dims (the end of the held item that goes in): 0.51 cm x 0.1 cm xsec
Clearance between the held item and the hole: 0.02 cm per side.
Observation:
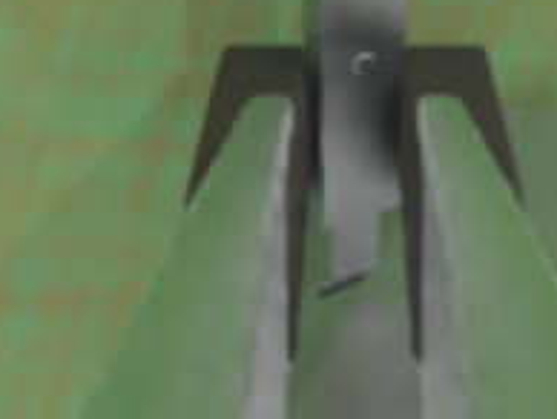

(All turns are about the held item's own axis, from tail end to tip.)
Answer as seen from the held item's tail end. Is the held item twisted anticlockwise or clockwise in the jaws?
anticlockwise

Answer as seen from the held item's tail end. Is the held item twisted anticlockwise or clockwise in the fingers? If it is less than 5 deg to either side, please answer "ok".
anticlockwise
